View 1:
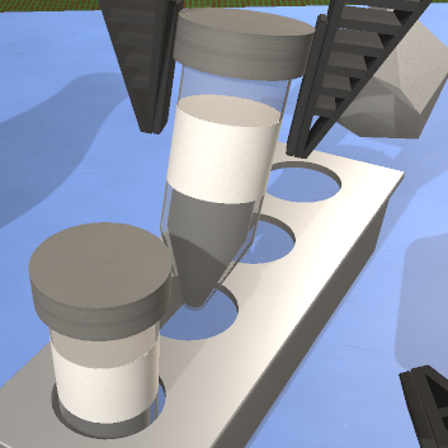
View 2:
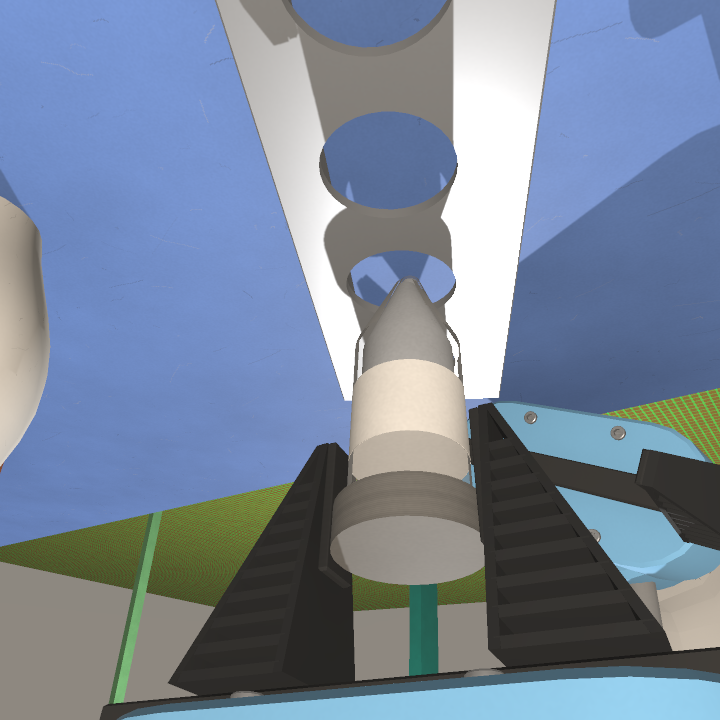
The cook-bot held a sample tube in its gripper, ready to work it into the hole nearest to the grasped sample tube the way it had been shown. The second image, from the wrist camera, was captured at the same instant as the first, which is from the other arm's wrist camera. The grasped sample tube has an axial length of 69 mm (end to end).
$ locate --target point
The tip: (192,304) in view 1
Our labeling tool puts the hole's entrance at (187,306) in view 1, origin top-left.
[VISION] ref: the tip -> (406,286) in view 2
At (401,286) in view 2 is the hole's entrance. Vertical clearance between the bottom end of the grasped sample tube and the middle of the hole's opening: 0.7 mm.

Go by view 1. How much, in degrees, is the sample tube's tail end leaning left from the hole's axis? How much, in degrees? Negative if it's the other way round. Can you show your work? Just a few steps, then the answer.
Tip at (192,304)
50 mm back along its center line: (228,114)
If it were straight, that would be at (203,125)
The difference has a component of 25.0 px right
At about 4.6 px/mm, that's 25.0 / 4.6 = 5.4 mm
Its tail end leans asin(5.4 / 50) = 6° that way, so its tip points left
So: -6
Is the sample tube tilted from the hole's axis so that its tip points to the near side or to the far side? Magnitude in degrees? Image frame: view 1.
Near side, 9°
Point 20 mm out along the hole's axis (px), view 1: (190,244)
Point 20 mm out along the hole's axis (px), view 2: (400,355)
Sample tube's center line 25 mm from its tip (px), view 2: (407,363)
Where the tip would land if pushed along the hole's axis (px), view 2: (406,284)
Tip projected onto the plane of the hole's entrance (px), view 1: (192,306)
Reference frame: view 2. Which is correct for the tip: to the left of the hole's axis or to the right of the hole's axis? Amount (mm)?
Right, 1.4 mm
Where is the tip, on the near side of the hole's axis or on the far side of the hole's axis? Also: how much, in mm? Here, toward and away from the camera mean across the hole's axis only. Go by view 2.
Near side, 0.6 mm
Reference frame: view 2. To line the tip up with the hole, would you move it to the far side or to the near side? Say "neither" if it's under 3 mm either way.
neither
